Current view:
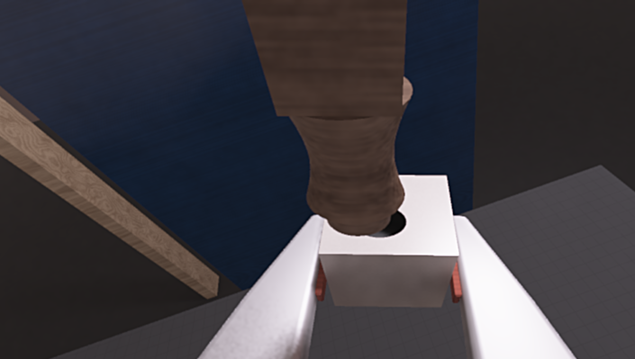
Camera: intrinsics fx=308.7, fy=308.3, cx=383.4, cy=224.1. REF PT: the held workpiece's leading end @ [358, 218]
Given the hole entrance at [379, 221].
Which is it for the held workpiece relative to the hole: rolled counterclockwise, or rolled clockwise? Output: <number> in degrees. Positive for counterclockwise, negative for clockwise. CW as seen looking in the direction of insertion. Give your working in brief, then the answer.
Across its tip, its midline runs from [328, 218] to [388, 218]
Matched to the hole, that would run from [328, 218] to [388, 218]
So it's rolled about 0°
=> 0
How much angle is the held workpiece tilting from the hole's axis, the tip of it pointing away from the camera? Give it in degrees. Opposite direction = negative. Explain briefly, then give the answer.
If it were straight, the held workpiece would be seen about 40° from end-on
It's seen about 40° from end-on
Its tail end leans 40 - 40 = 0°
=> 0
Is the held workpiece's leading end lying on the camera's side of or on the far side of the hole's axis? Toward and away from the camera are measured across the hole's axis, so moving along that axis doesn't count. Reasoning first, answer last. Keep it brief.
Tip at [358, 218], hole at [379, 221]
Gap along the axis ≈ 18.6 mm
Pushed straight in, it lands at [363, 263]
Its miss has a component of 41.3 px towards the camera
Scale that way ≈ 2.96 px/mm
Offset = 41.3 / 2.96 = 14.0 mm
=> Camera's side
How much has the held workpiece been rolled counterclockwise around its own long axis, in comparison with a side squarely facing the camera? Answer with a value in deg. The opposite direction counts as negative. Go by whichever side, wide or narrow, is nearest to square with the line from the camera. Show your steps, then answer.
Across its tip, its midline runs from [328, 218] to [388, 218]
Square to the camera, that would run from [328, 221] to [388, 215]
So it's rolled about 9° clockwise
=> -9
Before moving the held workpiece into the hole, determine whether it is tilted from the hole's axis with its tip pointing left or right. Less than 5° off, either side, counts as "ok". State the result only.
ok
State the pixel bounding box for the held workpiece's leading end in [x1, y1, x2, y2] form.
[328, 202, 388, 236]
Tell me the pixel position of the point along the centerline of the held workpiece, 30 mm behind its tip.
[343, 80]
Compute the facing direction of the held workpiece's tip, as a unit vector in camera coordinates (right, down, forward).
[0.01, 0.62, 0.78]
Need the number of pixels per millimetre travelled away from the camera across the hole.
2.7
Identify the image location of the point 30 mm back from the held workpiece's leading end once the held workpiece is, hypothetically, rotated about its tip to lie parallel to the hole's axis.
[343, 80]
